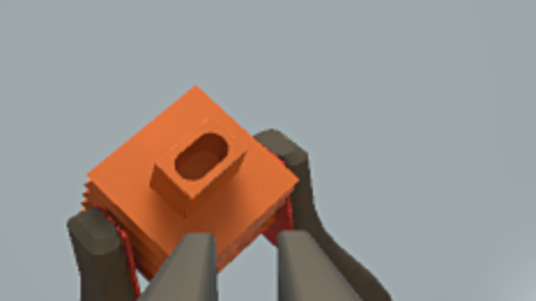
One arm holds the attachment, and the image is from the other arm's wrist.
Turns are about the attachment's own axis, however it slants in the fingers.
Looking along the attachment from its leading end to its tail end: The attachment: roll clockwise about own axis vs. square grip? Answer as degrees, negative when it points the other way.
-16

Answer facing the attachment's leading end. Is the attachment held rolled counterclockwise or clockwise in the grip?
Counterclockwise
